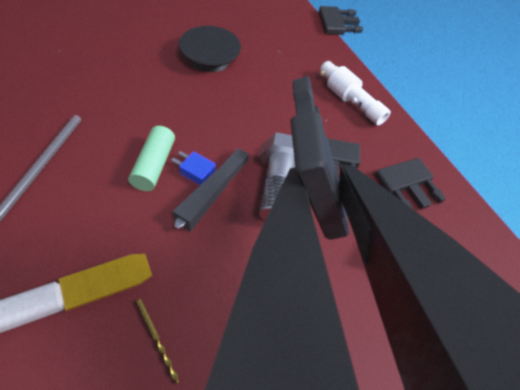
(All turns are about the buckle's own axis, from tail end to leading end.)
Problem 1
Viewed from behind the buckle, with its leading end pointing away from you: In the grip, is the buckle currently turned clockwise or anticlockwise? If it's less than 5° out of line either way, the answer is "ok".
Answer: anticlockwise
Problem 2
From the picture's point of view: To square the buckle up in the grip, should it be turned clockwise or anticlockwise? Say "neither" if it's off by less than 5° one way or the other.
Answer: clockwise
